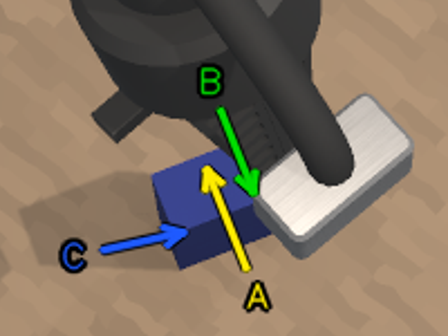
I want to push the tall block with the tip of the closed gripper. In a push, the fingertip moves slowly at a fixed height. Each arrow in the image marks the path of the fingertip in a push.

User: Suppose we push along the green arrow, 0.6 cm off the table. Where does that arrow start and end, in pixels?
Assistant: From (220, 110) to (253, 192)

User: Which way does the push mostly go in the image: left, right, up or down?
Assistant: down

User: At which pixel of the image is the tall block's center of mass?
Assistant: (216, 206)

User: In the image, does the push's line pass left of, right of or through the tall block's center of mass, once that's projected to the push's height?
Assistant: Right of it

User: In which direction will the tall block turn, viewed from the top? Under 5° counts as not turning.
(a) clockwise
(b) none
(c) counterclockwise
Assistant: a
